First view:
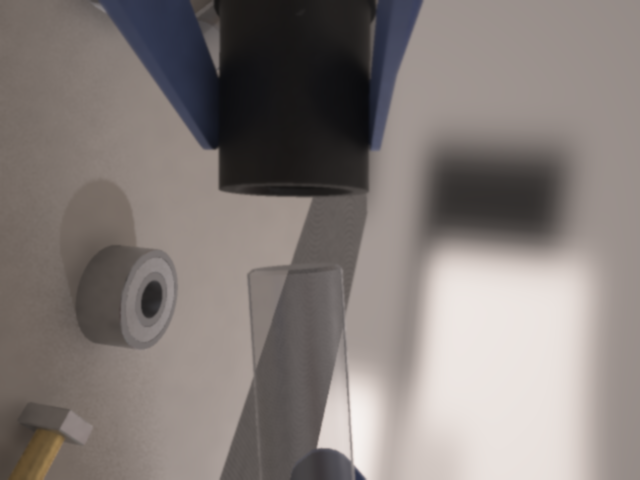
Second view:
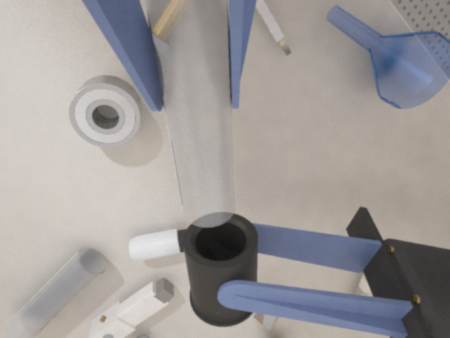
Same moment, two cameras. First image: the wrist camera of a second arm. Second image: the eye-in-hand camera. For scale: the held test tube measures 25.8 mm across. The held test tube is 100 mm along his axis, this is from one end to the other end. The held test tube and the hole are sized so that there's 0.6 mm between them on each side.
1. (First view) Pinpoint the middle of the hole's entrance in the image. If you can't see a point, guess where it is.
(294, 191)

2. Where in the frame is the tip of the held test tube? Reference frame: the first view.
(294, 266)

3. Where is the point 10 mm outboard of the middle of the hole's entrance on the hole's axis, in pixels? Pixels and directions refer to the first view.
(294, 229)

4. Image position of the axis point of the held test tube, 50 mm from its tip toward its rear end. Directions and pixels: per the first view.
(306, 448)

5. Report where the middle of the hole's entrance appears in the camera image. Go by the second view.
(220, 237)

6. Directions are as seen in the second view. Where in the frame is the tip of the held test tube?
(209, 208)

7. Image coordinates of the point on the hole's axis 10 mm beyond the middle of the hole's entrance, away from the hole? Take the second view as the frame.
(219, 223)

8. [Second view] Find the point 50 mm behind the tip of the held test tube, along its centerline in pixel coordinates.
(199, 117)

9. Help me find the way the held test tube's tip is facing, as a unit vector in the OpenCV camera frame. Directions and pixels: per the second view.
[0.03, 0.77, 0.63]

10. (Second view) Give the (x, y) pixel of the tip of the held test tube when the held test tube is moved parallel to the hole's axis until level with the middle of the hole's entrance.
(211, 237)

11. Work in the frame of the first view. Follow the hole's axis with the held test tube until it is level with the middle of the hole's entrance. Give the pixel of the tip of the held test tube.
(295, 193)

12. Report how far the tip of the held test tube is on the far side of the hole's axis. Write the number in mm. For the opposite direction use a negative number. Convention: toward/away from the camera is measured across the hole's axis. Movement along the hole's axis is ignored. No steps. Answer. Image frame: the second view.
0.6

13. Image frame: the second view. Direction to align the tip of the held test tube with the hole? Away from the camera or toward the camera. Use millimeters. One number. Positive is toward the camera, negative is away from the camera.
0.6

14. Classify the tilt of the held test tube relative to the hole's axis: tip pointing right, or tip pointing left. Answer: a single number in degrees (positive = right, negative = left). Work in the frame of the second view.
0.4

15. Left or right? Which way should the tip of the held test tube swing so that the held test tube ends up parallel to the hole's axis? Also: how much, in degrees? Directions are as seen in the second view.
left, 0.4°

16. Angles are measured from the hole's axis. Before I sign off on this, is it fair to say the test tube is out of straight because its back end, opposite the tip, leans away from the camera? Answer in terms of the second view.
No
